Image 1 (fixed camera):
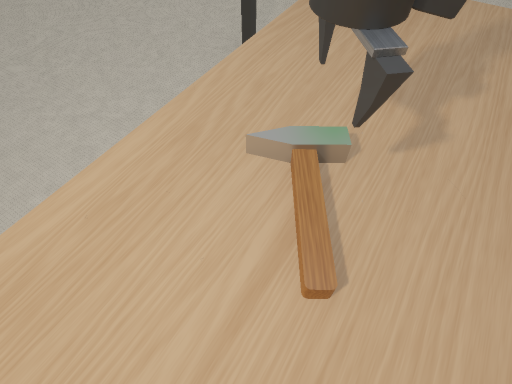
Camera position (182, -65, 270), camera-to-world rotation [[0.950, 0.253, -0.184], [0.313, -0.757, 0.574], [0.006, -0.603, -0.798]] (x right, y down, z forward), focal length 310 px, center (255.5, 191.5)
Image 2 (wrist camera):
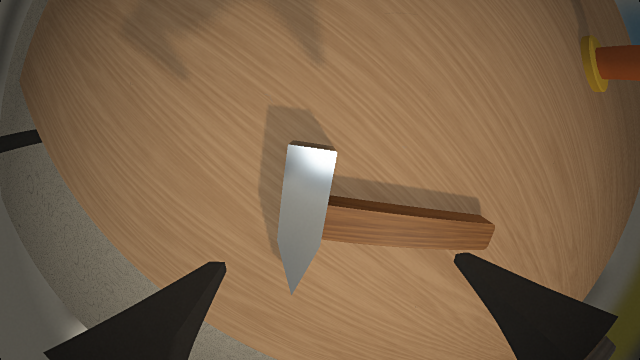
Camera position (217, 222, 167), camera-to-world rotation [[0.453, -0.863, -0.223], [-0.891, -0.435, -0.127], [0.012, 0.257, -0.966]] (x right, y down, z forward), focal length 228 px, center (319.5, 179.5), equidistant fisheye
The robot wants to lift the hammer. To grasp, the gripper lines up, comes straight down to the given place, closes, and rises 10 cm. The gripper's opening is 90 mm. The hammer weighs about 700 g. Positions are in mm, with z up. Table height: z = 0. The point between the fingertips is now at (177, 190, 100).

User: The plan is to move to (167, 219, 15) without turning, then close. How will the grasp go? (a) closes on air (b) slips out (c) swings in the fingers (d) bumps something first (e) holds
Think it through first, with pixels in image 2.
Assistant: Open fingertips: (229, 188) and (353, 187)
Their height above the table: 15 mm
Way in: clear.
The fingers overlap it by 15 mm from their tips.
Width at the pads: 29 mm
Once gripped, the pads press on it head-on.
Weight: about 700 g
Center of mass: (313, 212), 19 mm horizontally from the middle of where it's gripped
The pads can hold that.
Answer: e

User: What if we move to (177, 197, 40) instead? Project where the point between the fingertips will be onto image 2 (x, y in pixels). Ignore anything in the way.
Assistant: (323, 202)

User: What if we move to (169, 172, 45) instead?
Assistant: (355, 232)

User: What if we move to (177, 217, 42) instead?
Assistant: (292, 188)

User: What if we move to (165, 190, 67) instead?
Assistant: (327, 245)

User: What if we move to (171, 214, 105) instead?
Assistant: (276, 263)

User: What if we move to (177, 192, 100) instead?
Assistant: (340, 266)

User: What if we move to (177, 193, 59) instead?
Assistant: (331, 218)

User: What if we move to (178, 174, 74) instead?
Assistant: (370, 243)
